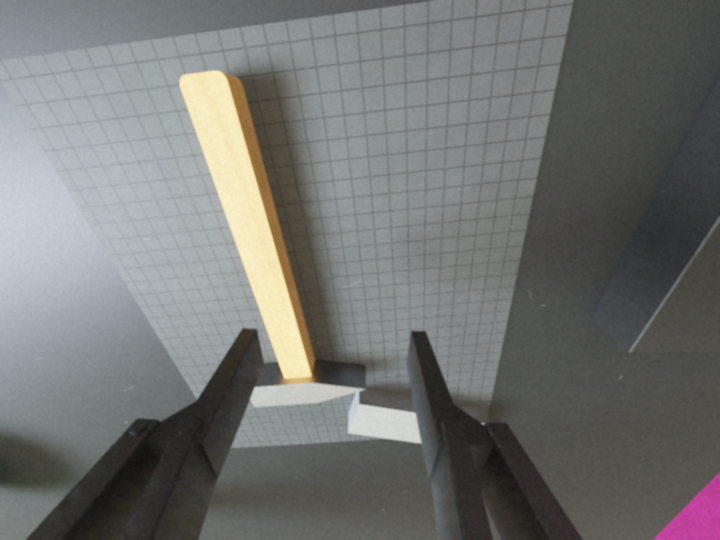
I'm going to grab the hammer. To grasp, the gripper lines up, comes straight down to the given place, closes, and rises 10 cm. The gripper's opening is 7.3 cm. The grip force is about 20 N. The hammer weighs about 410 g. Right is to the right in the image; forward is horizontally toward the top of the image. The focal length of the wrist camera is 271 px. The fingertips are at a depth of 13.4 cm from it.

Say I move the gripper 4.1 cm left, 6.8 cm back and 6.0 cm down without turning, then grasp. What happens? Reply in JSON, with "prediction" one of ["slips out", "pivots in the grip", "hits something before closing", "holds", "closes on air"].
{"prediction": "holds"}

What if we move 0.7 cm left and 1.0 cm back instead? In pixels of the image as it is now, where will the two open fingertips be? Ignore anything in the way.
[251, 361] and [394, 363]

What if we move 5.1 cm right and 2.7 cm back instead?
[363, 382] and [497, 384]
